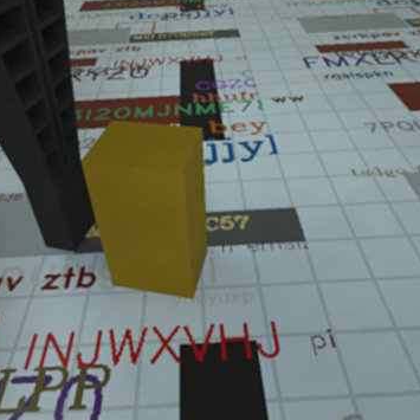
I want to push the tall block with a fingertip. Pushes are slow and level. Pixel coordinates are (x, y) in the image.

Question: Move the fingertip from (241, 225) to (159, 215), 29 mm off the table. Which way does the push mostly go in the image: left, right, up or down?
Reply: left

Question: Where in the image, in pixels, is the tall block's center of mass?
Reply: (154, 212)

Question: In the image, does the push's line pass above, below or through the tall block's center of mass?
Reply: Through it

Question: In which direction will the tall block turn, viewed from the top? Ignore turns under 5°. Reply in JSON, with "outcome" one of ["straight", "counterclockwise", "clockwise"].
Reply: {"outcome": "straight"}
